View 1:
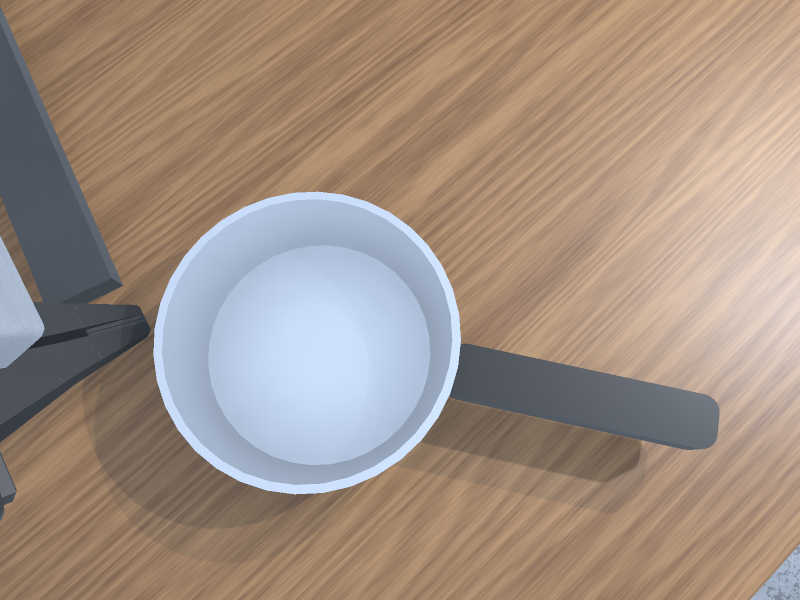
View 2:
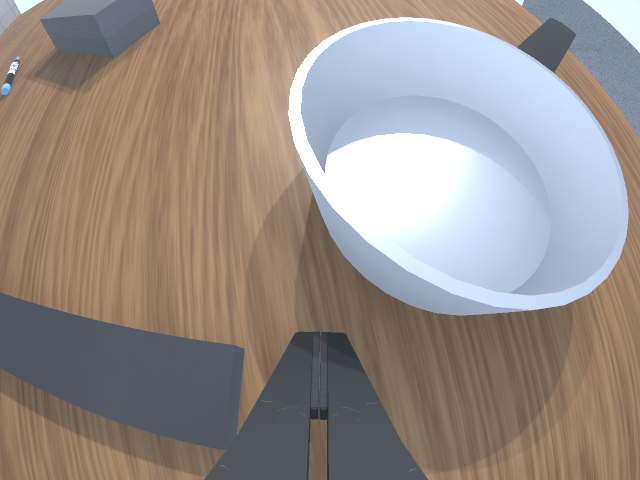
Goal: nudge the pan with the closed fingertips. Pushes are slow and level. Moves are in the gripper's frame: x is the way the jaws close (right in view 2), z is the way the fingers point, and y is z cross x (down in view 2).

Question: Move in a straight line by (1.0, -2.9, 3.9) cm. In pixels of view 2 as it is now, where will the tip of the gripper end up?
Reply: (350, 197)

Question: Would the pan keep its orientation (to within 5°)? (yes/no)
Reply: no

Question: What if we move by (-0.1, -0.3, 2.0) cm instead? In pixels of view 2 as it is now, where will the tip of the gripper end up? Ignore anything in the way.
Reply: (318, 289)
